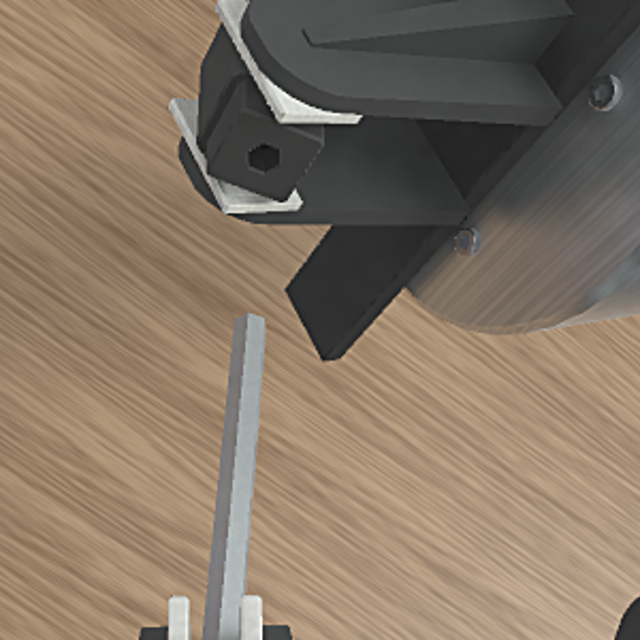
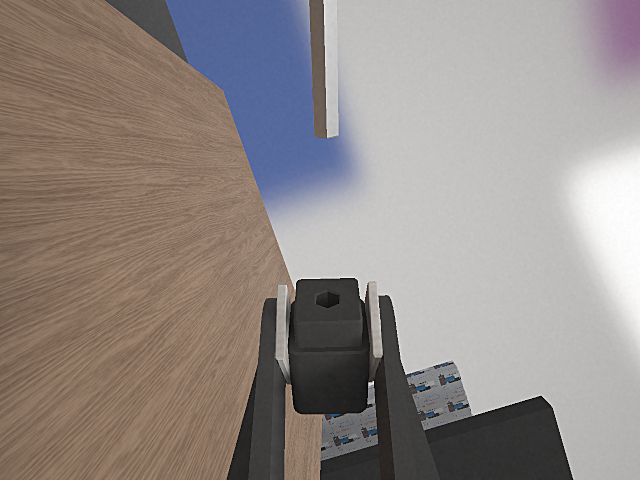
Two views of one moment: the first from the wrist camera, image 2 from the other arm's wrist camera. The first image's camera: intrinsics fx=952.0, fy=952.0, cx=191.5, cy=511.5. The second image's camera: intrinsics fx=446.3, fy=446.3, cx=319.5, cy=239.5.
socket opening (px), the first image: [264, 159]
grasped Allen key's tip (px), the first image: [250, 323]
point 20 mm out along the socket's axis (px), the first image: [264, 264]
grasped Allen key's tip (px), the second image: [326, 135]
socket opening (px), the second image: [327, 298]
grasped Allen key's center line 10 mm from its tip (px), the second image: [324, 67]
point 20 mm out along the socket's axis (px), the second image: [324, 205]
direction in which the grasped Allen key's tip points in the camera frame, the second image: [0.03, 0.88, 0.48]
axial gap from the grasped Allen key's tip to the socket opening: 31.2 mm
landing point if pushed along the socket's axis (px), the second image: [329, 291]
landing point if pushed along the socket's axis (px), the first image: [252, 151]
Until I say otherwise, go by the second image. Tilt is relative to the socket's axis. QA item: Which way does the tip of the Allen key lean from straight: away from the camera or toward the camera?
The tip leans 4° toward the camera.
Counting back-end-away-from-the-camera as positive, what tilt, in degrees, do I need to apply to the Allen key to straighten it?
-4 degrees
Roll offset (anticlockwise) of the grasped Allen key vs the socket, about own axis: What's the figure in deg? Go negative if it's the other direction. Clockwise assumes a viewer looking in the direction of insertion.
3
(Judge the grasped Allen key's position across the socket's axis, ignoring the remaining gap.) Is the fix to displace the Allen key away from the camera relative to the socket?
No
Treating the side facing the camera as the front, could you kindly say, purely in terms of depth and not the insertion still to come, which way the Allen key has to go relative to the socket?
Toward the front
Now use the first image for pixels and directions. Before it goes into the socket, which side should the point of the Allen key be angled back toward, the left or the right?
It should be angled back toward the left.
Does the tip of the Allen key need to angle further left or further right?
Further left
